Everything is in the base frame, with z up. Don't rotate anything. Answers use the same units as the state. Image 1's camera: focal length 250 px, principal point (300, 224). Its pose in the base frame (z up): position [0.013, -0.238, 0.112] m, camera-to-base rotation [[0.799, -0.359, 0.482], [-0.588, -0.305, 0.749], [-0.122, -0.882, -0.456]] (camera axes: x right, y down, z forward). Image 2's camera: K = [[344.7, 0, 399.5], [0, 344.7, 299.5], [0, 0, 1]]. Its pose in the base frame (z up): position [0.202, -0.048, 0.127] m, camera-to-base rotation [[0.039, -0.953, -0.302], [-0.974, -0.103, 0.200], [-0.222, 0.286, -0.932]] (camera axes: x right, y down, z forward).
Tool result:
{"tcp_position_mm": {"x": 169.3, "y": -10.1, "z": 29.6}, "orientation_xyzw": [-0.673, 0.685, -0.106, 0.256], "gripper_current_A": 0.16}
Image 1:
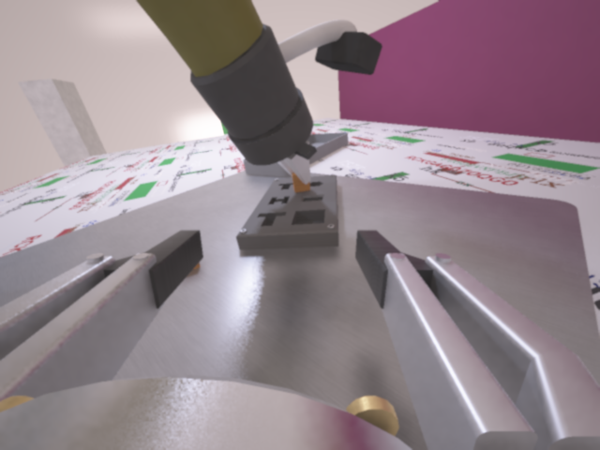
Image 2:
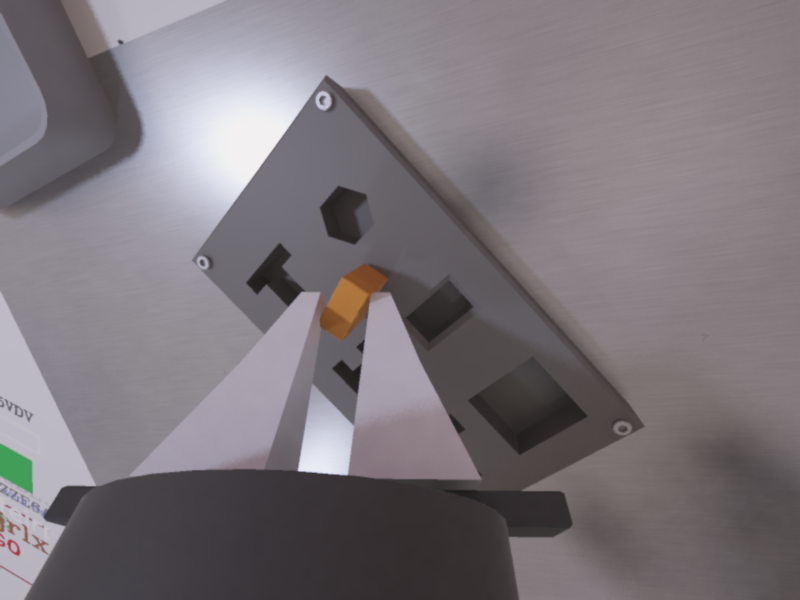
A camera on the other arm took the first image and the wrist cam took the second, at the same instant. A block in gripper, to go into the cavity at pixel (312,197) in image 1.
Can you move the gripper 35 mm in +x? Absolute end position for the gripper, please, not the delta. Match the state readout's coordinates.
{"x": 204.3, "y": -10.1, "z": 29.6}
